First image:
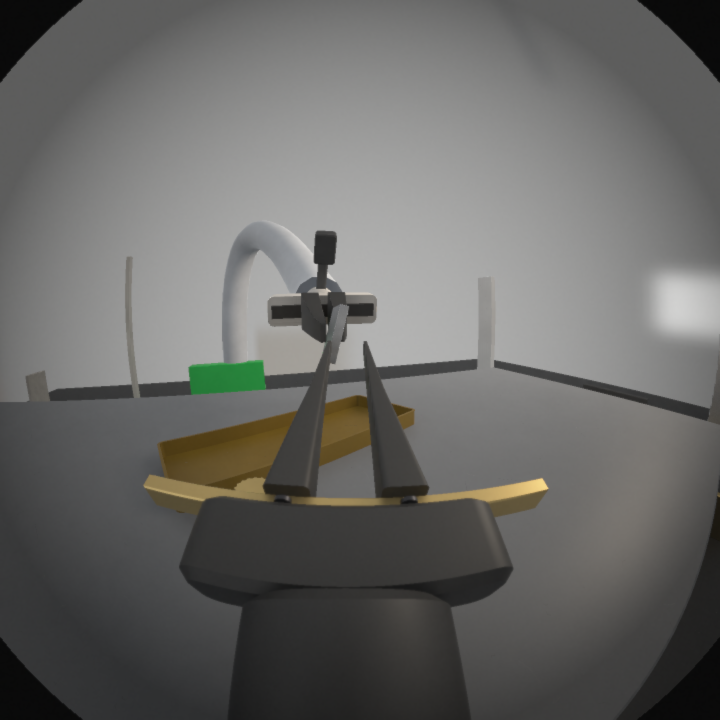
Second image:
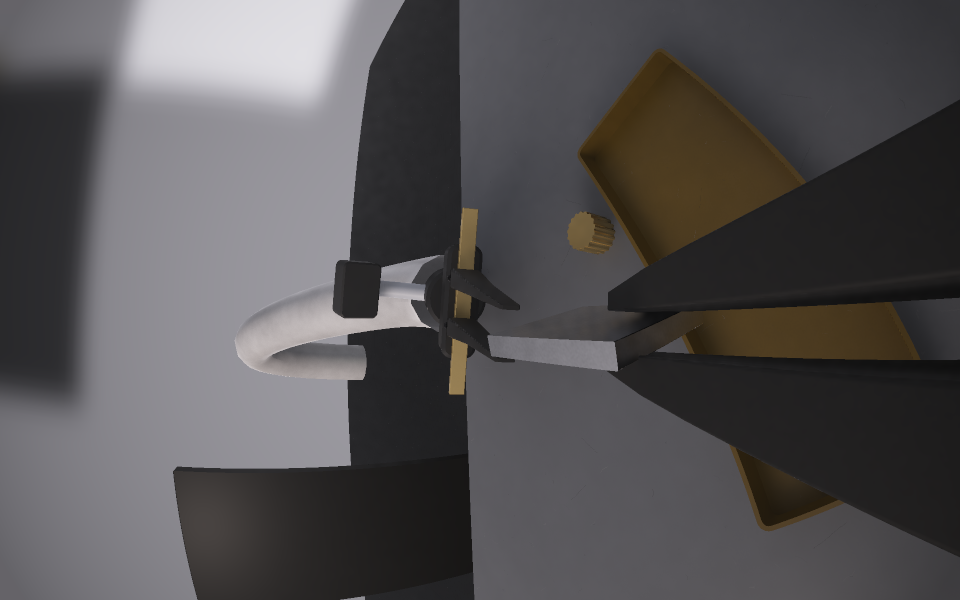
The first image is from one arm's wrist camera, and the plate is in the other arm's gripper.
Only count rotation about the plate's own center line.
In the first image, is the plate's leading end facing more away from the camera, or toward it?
toward

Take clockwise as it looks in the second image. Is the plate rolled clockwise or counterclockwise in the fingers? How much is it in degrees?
15 degrees counterclockwise
